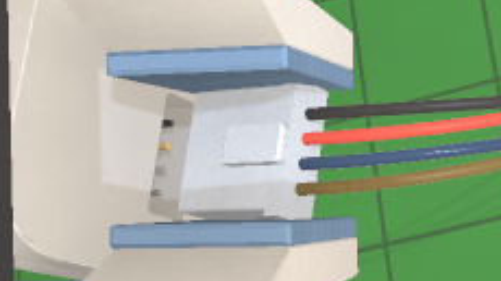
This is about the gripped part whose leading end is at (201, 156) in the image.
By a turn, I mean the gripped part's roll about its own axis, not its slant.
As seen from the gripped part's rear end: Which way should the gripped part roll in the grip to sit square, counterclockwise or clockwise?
Counterclockwise
